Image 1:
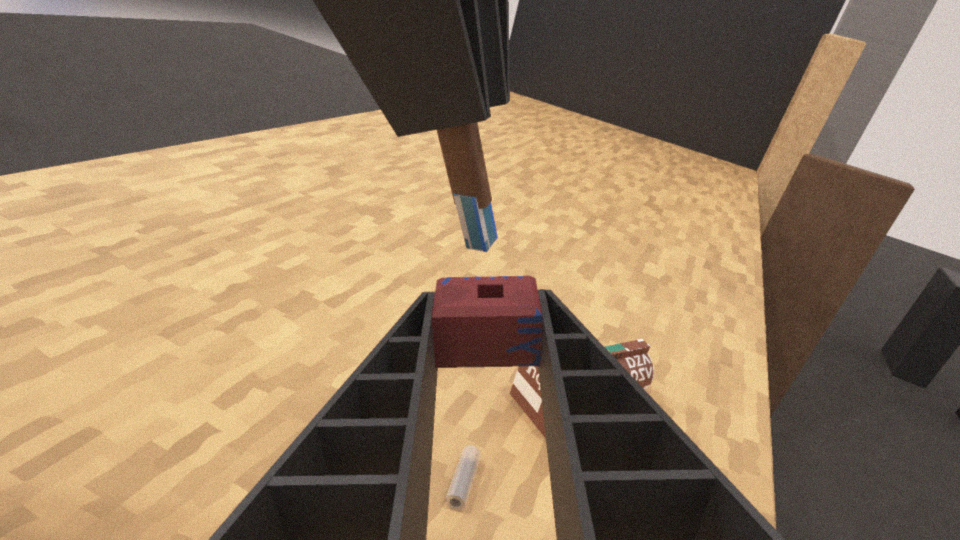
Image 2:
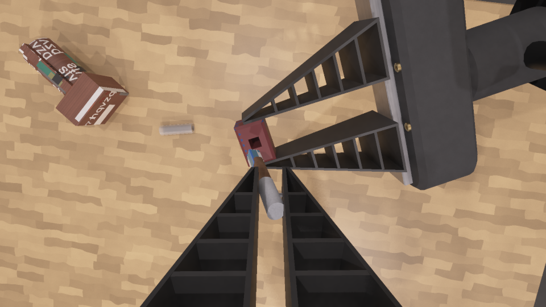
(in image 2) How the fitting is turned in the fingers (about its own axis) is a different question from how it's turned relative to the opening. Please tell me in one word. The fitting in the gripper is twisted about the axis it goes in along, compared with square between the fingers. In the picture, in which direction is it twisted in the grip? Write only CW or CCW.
CW
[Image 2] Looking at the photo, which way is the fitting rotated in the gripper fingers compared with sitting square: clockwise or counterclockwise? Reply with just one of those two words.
clockwise
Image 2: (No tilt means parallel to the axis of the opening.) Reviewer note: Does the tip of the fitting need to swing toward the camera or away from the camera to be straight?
The tip needs to swing 3.2° away from the camera.
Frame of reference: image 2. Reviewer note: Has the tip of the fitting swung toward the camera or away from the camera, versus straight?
The tip has swung 3.2° toward the camera.
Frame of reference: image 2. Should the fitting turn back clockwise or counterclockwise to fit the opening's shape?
counterclockwise
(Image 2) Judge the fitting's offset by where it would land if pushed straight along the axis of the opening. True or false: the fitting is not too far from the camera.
False
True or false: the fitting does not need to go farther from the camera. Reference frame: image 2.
True
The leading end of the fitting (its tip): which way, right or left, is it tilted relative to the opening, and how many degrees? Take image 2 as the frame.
Left, 13.5°
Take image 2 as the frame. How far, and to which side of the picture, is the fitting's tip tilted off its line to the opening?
13.5° to the left
